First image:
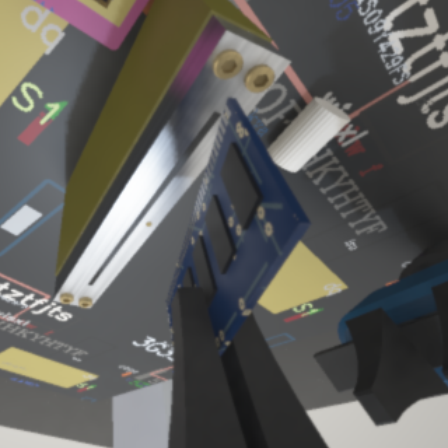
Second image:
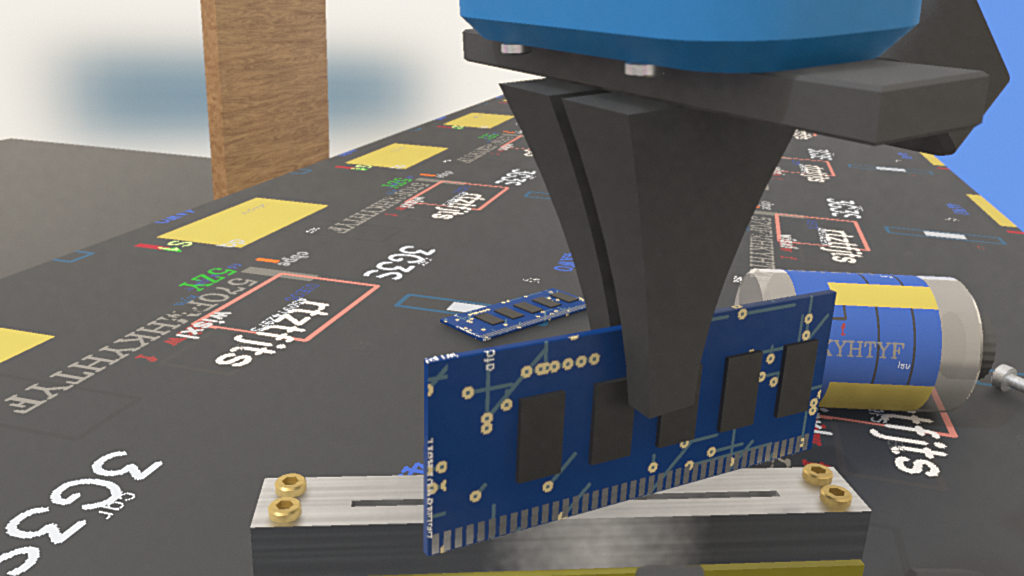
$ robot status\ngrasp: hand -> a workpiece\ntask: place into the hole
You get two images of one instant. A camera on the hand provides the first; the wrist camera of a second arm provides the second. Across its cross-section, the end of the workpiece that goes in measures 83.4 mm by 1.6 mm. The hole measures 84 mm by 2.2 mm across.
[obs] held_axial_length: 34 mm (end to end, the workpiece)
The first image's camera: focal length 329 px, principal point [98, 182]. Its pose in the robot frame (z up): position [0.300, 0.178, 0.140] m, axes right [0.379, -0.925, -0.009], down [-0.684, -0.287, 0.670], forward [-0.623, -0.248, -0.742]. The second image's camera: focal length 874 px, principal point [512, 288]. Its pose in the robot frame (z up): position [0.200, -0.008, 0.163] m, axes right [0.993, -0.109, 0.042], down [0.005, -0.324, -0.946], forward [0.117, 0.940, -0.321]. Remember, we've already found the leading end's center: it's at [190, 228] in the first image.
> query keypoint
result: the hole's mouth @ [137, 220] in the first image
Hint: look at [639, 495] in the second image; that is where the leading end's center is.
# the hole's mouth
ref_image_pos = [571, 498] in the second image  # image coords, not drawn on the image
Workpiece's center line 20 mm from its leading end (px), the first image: [206, 292]
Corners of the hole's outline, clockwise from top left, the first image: [210, 115], [218, 118], [93, 284], [88, 283]
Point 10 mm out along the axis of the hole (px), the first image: [140, 246]
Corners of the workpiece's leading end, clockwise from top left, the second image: [434, 549], [798, 448], [804, 451], [438, 554]
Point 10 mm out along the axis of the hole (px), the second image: [574, 452]
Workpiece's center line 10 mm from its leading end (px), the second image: [644, 445]
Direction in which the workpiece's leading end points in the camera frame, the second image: [-0.03, 0.95, 0.32]
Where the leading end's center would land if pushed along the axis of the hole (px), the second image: [636, 530]
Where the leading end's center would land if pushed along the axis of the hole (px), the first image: [185, 209]
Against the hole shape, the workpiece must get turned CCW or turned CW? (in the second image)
CW
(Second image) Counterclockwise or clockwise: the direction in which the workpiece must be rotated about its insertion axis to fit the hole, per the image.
clockwise
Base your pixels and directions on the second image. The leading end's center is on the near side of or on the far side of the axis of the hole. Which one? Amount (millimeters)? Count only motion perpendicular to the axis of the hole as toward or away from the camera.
8.2 mm to the near side
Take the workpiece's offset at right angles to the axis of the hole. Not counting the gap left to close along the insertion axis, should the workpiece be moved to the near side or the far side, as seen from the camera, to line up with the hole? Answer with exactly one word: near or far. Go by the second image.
far
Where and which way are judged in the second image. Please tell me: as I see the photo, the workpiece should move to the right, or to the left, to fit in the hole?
To the left
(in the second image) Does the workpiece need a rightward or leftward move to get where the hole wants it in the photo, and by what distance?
Leftward, 12.6 mm
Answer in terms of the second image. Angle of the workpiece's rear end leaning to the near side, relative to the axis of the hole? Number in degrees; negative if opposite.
0
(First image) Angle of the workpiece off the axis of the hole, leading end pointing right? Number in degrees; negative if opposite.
0
